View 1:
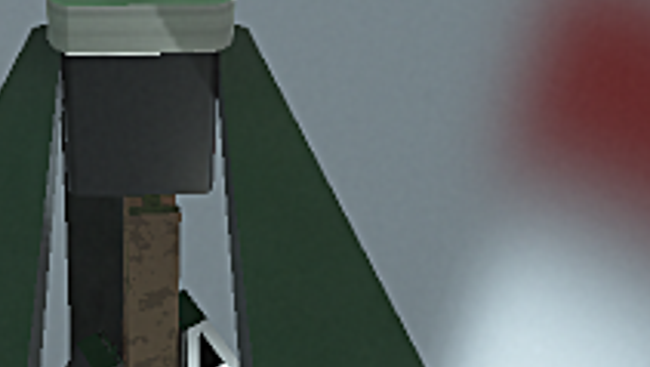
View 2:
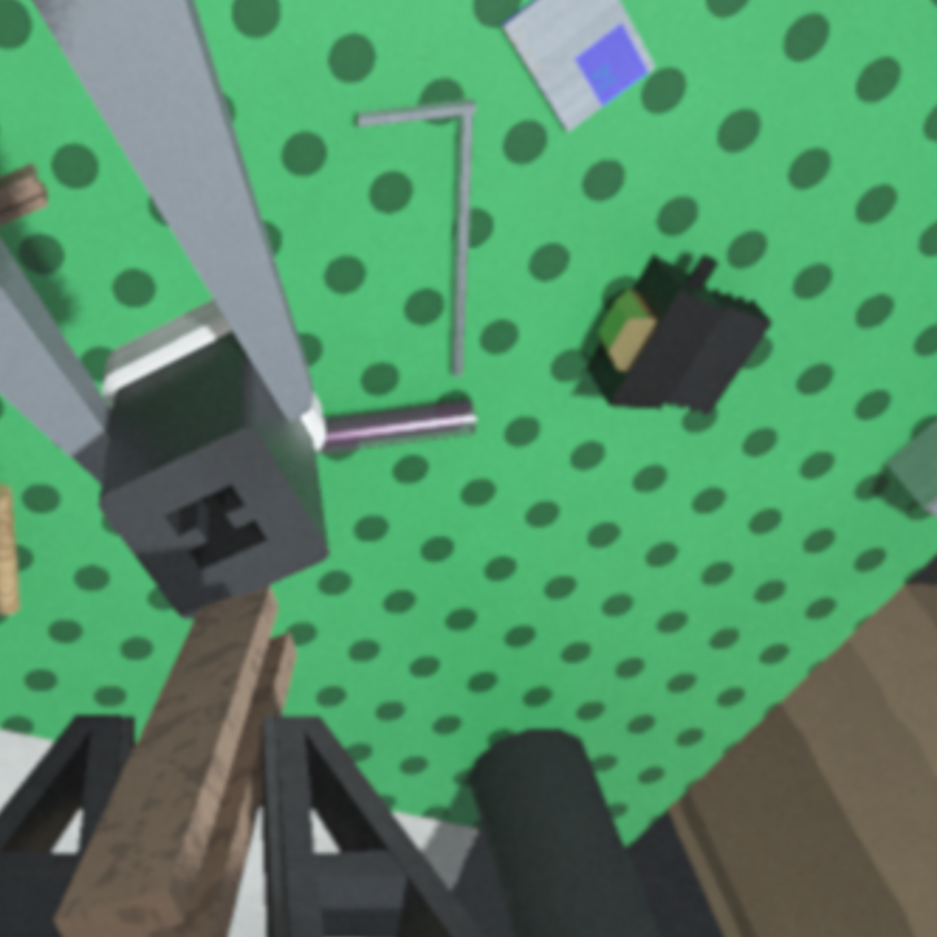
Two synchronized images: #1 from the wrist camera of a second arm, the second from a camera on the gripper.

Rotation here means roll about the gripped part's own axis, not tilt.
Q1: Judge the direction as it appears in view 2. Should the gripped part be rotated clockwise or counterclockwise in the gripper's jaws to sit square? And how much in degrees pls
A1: 22.9 deg clockwise
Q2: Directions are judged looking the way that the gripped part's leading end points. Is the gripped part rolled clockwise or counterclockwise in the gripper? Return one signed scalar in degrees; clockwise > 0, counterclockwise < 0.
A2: -22.9
